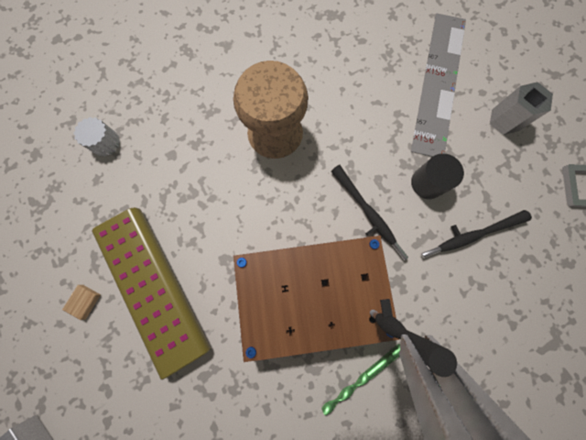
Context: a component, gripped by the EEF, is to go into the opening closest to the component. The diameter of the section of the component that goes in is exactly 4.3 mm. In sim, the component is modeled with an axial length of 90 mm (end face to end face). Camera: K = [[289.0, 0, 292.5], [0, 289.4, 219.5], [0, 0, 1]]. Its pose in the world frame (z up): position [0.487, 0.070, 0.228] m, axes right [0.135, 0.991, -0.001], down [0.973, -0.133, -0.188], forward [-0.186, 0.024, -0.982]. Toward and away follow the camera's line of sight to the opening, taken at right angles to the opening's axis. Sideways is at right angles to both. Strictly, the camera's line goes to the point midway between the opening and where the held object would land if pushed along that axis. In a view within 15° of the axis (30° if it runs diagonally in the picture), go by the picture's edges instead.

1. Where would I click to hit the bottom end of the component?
(373, 313)
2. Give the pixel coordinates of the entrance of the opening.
(372, 319)
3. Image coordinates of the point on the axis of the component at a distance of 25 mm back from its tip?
(384, 321)
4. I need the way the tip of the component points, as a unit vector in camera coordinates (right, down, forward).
[0.01, 0.13, 0.99]
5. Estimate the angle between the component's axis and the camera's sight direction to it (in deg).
17
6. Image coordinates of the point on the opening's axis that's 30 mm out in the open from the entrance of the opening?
(387, 327)
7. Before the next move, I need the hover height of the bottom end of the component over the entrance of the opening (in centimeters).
0.2
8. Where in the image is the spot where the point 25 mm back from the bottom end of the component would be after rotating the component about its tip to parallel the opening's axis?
(385, 318)
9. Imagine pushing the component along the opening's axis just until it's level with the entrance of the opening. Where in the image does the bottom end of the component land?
(372, 312)
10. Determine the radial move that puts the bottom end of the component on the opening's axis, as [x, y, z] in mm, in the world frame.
[4.2, -0.6, 0.0]
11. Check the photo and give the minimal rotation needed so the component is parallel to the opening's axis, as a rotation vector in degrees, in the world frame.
[-1, -3, 0]
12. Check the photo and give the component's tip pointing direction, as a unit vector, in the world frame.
[-0.05, 0.02, -1.00]
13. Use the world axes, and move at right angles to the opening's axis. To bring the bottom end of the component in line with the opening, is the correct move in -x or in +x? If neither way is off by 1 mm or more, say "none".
+x
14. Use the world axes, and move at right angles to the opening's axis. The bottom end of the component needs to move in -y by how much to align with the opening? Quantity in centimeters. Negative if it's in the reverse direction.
0.1
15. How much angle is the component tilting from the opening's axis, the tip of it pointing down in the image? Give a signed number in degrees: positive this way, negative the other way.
-3
